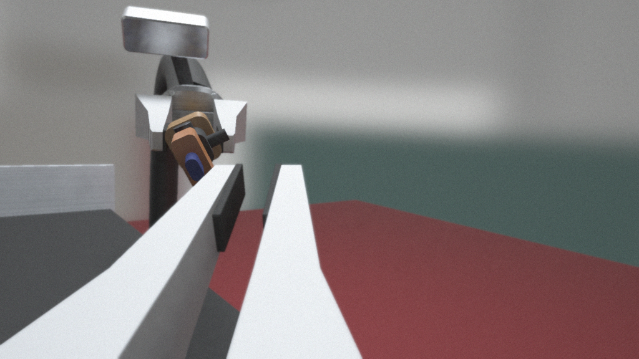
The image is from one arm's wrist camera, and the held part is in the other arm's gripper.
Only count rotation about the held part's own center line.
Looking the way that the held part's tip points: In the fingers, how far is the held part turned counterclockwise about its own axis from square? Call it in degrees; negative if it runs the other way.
-28

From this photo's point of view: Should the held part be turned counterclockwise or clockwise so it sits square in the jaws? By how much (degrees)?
Clockwise, 28°

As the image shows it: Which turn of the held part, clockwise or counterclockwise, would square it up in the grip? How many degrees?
Clockwise, 28°

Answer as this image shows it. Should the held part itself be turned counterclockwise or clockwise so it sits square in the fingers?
Clockwise
